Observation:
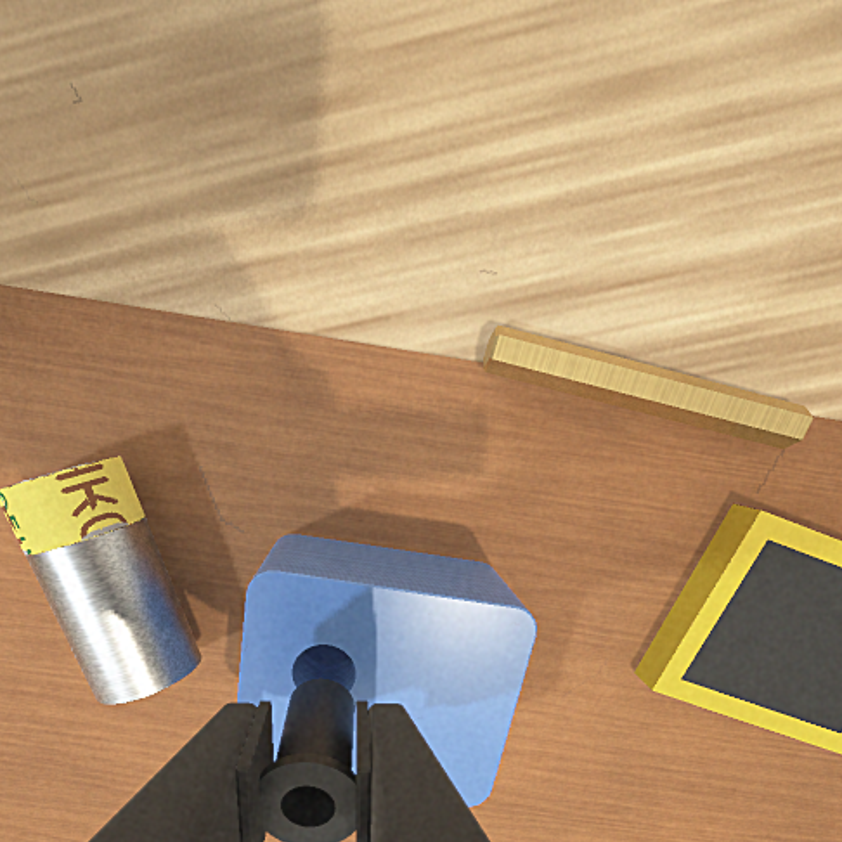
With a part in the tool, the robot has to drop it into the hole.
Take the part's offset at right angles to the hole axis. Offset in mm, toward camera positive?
-2.6 mm
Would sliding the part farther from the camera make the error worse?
Yes
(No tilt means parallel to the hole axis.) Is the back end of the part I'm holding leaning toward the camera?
No.
